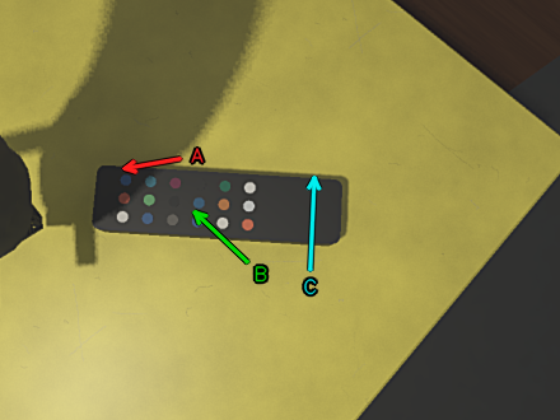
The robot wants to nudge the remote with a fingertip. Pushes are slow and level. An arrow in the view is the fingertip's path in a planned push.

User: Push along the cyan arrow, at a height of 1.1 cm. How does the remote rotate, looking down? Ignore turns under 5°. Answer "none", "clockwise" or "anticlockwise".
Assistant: anticlockwise

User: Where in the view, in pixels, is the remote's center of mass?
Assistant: (218, 206)

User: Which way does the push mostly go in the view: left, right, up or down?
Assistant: up

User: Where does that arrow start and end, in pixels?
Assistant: From (310, 269) to (314, 178)
